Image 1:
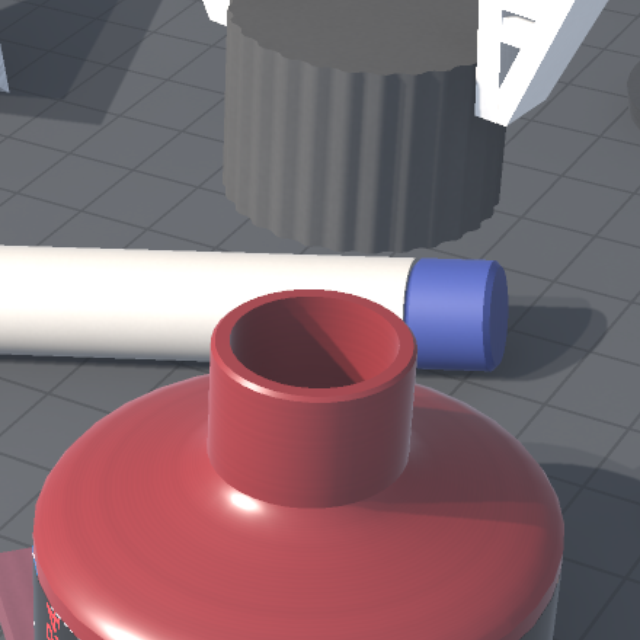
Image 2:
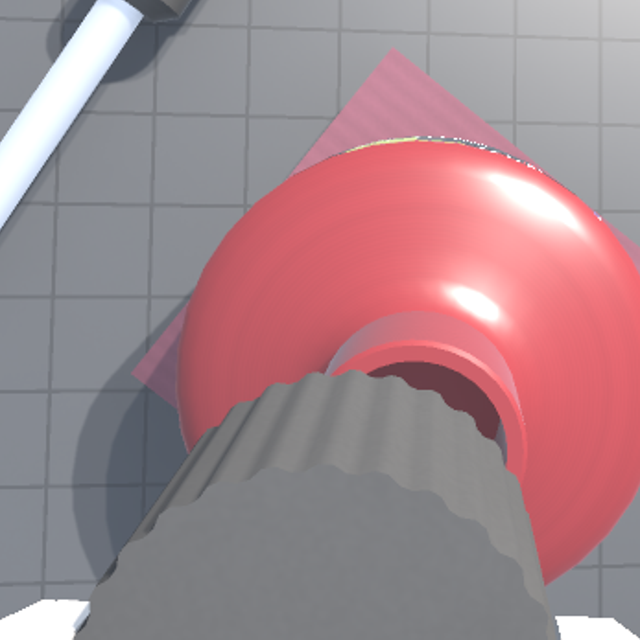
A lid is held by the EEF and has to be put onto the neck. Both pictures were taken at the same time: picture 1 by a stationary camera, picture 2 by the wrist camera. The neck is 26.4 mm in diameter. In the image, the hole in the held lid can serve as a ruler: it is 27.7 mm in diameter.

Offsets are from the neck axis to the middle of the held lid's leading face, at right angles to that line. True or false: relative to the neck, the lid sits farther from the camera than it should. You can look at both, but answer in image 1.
False
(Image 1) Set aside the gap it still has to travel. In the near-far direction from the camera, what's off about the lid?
It's too near the camera.
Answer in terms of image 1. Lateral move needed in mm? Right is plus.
-4.7 mm
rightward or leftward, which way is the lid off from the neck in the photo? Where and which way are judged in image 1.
rightward
